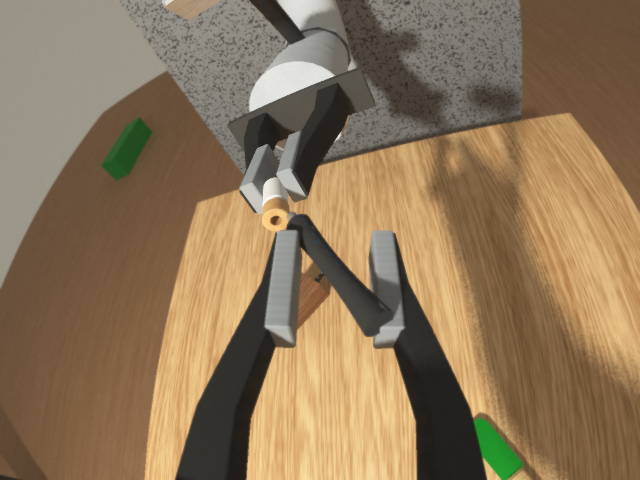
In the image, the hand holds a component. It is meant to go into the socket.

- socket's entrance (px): [276, 220]
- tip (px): [291, 216]
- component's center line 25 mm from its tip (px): [325, 258]
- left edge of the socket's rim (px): [270, 221]
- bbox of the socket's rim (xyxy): [270, 216, 282, 225]
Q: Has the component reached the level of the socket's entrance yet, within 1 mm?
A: yes
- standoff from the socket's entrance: 1.0 mm
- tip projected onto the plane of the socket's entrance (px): [290, 214]
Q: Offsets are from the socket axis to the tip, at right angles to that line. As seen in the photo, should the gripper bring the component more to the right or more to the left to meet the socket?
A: It should bring it more to the left.
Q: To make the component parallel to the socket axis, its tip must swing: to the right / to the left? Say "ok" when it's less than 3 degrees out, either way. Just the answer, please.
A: right
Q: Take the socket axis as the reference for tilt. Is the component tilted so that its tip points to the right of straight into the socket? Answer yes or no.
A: no
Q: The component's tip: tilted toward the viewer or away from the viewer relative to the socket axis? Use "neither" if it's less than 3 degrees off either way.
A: neither
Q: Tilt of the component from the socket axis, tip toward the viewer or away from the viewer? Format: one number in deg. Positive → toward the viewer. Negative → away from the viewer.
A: -2
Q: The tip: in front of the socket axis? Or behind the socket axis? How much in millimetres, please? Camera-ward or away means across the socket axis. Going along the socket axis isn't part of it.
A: 2.4 mm in front
